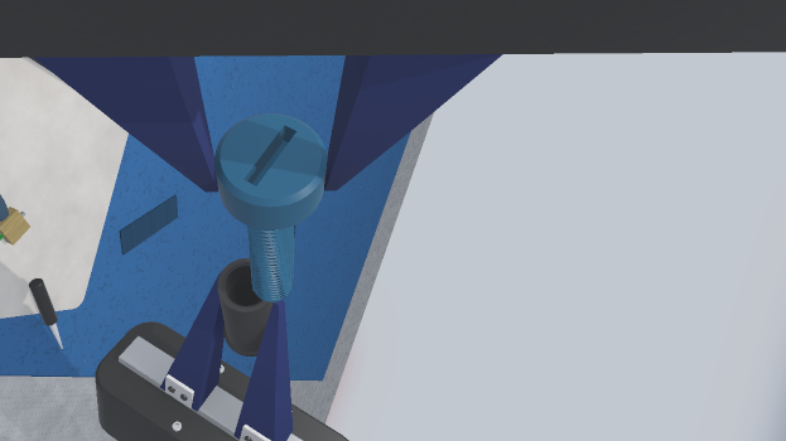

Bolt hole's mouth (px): (246, 284)
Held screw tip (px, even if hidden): (272, 284)
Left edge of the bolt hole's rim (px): (224, 285)
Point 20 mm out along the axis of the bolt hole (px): (244, 263)
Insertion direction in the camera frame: [-0.01, 0.52, 0.85]
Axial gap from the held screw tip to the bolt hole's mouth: 8 mm
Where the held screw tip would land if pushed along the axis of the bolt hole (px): (272, 291)
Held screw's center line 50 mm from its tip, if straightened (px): (271, 223)
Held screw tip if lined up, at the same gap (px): (245, 276)
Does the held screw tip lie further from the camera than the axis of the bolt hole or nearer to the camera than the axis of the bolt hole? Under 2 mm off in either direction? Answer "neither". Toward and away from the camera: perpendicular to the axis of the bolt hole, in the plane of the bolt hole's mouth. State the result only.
Nearer
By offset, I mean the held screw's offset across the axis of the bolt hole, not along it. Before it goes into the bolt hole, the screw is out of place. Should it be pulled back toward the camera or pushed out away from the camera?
Pushed out
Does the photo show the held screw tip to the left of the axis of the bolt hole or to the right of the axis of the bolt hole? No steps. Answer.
Right
